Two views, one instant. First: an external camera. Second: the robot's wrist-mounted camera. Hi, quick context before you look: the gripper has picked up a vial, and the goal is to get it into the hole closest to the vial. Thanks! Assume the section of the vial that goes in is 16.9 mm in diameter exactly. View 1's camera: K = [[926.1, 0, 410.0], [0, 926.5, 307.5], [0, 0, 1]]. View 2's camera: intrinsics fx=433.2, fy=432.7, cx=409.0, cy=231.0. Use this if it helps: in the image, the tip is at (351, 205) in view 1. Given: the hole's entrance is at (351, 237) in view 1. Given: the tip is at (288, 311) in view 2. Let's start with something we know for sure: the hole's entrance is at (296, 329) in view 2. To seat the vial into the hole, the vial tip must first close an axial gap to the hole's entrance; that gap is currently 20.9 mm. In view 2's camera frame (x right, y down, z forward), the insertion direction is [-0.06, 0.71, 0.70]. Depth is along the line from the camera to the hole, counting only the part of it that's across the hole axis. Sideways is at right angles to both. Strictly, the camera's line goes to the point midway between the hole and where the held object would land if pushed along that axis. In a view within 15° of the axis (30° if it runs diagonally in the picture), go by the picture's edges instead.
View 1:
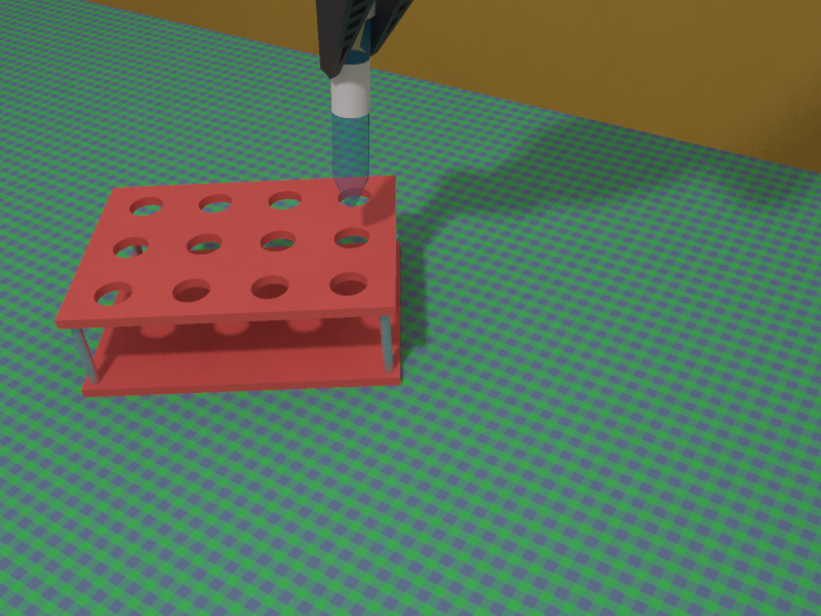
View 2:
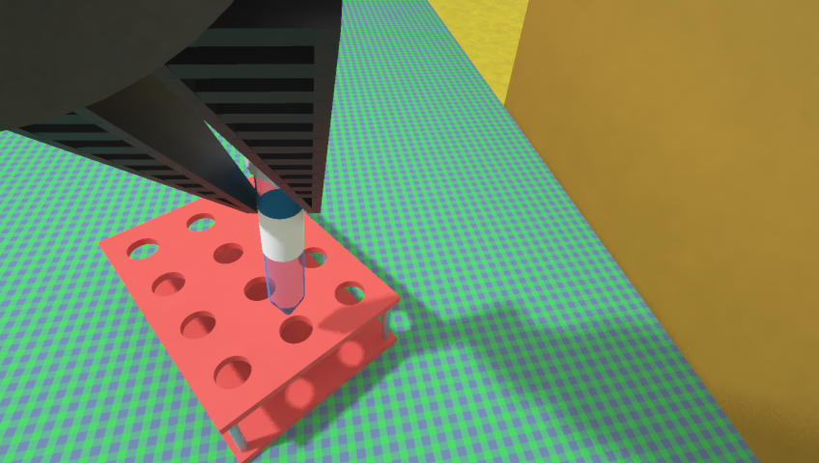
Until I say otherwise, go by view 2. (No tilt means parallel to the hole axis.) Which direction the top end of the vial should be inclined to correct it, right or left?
It should be inclined to the left.
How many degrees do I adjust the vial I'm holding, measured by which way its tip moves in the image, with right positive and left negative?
5°
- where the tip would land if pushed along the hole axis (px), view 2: (293, 334)
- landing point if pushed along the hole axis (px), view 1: (354, 240)
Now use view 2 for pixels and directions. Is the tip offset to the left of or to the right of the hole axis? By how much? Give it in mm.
2.0 mm left
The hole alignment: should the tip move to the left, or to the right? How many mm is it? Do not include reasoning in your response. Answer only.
2.0 mm right
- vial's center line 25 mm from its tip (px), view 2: (286, 280)
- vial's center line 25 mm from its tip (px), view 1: (350, 157)
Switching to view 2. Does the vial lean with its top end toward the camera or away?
toward
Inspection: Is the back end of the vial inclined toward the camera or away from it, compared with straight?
The back end is inclined 3° toward the camera.
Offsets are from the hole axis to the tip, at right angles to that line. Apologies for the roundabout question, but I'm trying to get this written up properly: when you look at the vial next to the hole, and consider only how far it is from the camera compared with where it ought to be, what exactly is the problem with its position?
It's too close to the camera
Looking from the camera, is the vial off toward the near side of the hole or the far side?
Near side
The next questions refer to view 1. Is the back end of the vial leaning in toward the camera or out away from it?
away
